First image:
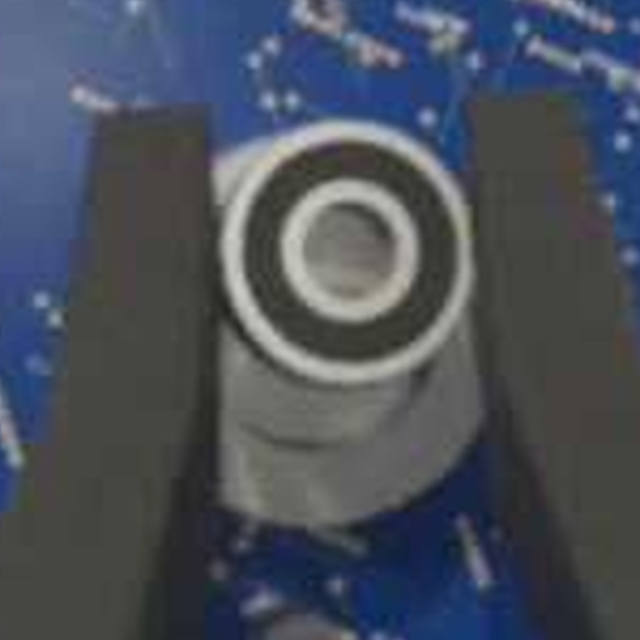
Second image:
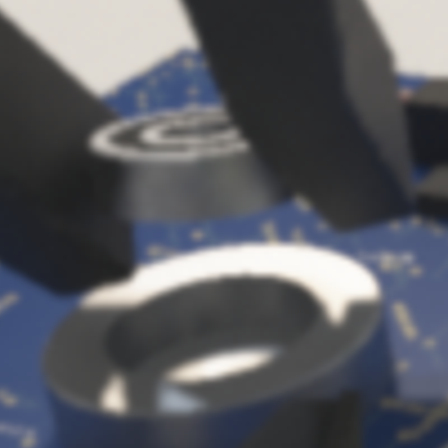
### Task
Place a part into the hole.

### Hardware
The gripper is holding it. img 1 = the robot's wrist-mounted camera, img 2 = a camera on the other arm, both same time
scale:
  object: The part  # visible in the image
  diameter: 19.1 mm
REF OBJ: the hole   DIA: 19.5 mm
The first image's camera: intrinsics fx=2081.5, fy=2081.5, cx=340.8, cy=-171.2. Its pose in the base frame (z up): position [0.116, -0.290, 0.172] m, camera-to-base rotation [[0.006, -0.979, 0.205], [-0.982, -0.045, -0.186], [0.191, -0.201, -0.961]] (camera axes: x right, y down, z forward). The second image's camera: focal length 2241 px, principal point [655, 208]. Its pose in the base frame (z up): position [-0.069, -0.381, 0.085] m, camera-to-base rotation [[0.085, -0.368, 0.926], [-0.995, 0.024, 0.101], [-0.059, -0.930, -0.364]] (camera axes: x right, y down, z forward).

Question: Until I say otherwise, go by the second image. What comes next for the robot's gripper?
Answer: Tilt the part's rear end 6° to the left and 10° toward the viewer, pivoting on its leading end. Shift the part 2 mm to the left and 6 mm toward the viewer. Then guide it straight in.
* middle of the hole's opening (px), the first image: [319, 327]
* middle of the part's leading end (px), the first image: [335, 259]
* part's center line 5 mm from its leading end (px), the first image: [348, 251]
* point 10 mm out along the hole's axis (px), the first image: [338, 343]
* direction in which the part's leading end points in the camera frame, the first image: [-0.19, 0.31, 0.93]
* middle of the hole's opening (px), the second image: [212, 323]
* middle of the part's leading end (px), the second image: [204, 194]
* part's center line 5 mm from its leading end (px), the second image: [198, 140]
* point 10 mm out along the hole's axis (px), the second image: [190, 224]
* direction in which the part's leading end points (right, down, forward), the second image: [0.05, 0.96, 0.26]
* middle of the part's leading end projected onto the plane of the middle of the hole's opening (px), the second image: [225, 290]
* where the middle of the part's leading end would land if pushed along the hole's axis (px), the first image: [316, 248]

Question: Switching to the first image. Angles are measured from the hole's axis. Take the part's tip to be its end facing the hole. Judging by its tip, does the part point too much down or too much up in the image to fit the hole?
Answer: down

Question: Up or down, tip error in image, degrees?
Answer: Down 11°
